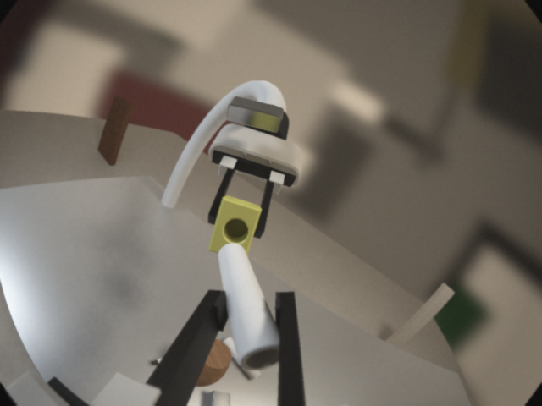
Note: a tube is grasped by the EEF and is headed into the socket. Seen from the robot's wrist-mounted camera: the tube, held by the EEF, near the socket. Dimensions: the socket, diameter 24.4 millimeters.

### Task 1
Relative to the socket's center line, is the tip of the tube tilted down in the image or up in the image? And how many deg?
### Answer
Up, 12 deg
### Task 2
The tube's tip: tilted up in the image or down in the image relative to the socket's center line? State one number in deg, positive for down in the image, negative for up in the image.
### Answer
-12
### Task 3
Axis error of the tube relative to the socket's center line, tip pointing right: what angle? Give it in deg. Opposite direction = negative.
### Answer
-10
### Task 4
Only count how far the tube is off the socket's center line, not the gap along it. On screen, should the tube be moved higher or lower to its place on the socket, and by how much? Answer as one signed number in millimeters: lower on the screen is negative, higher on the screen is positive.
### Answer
+13.9 mm
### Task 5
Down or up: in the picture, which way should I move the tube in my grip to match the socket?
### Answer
up
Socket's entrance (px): [235, 231]
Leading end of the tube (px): [232, 255]
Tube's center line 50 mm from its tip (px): [243, 294]
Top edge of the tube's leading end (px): [231, 243]
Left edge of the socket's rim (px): [223, 231]
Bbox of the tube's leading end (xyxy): [218, 243, 245, 267]
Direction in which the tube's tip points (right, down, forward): [-0.30, -0.26, 0.92]
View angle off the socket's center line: 12 deg
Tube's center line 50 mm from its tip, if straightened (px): [227, 281]
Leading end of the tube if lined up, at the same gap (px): [233, 239]
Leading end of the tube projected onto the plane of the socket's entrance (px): [234, 245]
